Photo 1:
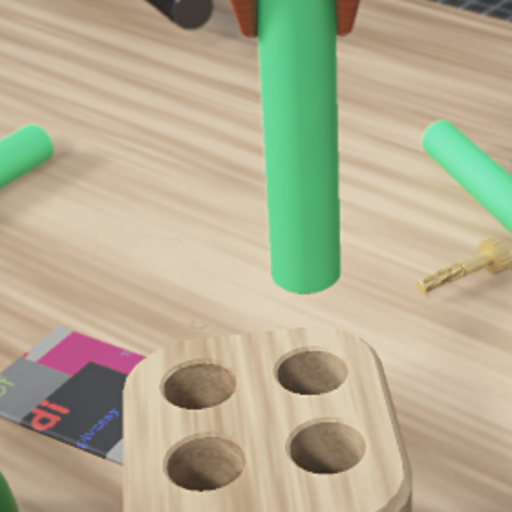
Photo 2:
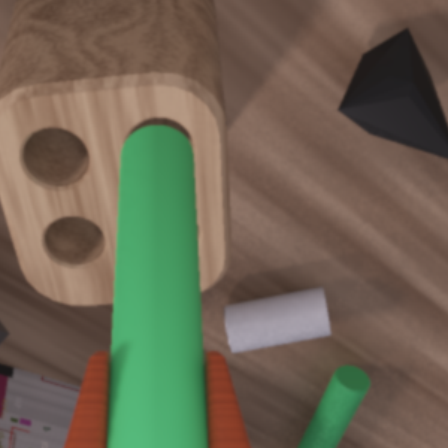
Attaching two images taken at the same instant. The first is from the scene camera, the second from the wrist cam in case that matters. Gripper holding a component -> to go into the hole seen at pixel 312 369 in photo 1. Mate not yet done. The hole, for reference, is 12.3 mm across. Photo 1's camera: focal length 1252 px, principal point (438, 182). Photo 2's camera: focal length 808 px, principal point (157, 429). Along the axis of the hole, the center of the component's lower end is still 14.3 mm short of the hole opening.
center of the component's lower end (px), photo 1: (306, 275)
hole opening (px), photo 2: (159, 150)
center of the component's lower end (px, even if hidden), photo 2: (157, 156)
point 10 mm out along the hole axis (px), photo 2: (159, 183)
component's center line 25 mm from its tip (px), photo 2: (157, 258)
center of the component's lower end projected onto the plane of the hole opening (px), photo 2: (157, 109)
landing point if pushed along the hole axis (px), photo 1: (308, 341)

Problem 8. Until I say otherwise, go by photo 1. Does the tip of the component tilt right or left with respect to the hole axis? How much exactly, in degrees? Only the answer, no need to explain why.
0°

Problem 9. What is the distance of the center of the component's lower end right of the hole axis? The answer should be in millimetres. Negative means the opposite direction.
-0.5

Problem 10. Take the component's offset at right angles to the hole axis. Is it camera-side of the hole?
No.
